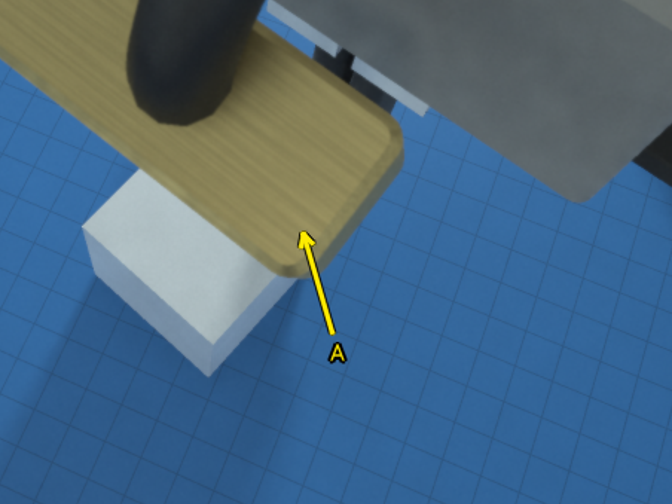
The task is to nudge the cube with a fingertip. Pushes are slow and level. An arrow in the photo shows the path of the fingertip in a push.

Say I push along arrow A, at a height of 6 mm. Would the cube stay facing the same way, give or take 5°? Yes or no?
No
